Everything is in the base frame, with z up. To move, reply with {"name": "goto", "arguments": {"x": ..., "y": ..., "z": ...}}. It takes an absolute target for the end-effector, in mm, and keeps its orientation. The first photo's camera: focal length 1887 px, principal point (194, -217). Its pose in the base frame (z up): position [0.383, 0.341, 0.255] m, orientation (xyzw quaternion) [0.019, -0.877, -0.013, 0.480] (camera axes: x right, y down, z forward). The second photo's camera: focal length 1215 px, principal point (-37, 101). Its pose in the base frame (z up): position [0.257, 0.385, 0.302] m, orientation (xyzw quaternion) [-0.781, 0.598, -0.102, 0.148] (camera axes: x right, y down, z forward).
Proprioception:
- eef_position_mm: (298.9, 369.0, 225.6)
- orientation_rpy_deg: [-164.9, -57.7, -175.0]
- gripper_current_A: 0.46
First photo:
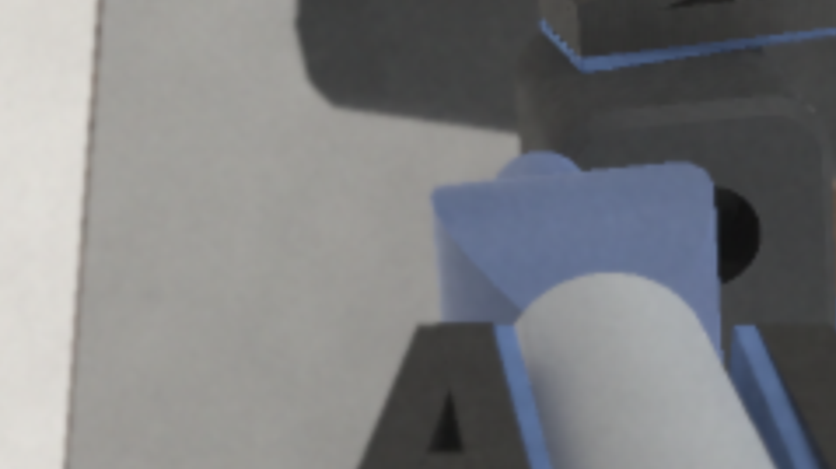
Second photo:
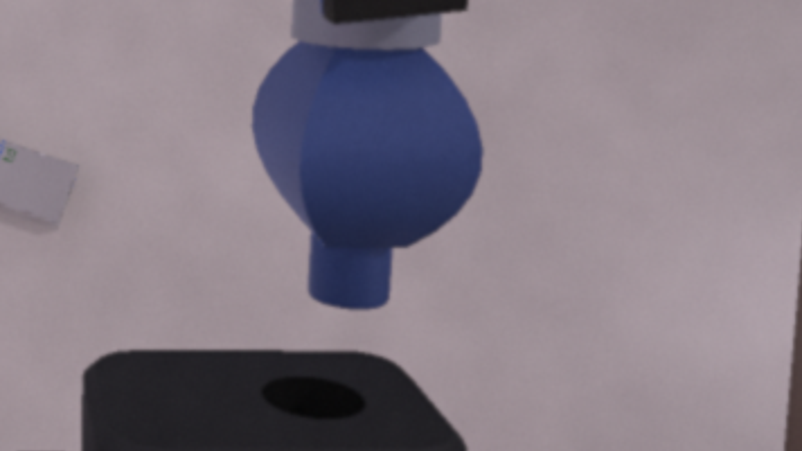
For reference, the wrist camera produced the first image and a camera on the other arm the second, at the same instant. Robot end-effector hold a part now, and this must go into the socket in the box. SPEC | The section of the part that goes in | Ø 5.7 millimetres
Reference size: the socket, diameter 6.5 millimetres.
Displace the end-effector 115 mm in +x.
{"name": "goto", "arguments": {"x": 413.9, "y": 369.0, "z": 225.6}}

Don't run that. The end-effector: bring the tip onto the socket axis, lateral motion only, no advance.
{"name": "goto", "arguments": {"x": 292.4, "y": 372.4, "z": 234.2}}
